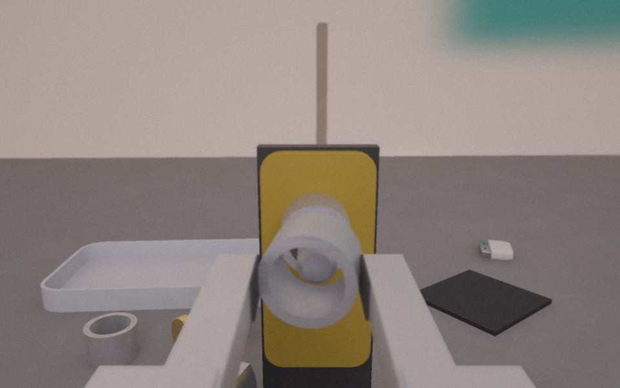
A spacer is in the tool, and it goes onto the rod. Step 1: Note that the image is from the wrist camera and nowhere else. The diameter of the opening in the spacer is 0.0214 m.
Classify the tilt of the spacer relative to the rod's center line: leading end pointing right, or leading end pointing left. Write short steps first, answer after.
Leading end at [316, 254]
10 mm back along its center line: [311, 268]
If it were straight, that would be at [317, 267]
The difference has a component of 5.6 px left
At about 3.43 px/mm, that's 5.6 / 3.43 = 1.6 mm
Its back end leans asin(1.6 / 10) = 9° that way, so its leading end points right
So: Right
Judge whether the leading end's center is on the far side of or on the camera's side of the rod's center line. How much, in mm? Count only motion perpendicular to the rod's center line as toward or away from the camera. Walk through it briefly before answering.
Leading end at [316, 254], rod at [317, 267]
Gap along the axis ≈ 5.0 mm
Pushed straight on, it lands at [316, 248]
Its miss has a component of 18.6 px towards the camera
Scale that way ≈ 2.9 px/mm
Offset = 18.6 / 2.9 = 6.4 mm
So: 6.4 mm to the camera's side
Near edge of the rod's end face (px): [316, 253]
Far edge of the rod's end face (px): [317, 281]
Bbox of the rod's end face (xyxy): [302, 253, 331, 280]
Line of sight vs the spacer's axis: 25 degrees
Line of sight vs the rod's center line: 23 degrees
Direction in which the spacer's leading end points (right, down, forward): [0.16, -0.29, 0.94]
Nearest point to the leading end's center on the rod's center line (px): [317, 273]
